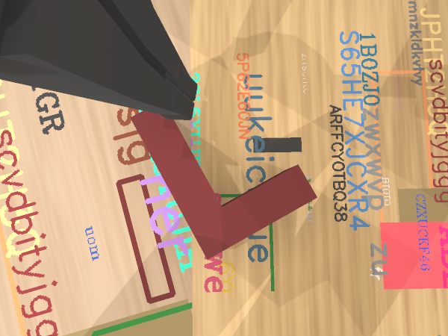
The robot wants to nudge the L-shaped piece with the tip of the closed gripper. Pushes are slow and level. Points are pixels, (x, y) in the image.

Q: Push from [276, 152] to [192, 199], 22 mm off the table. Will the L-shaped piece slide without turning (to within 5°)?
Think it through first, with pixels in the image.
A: In the image, it goes mostly left.
The center of mass is at [214, 187].
The push's line passes through the center of mass.
Pushing left, through the center of mass, slides it with almost no turn.
Answer: Yes.
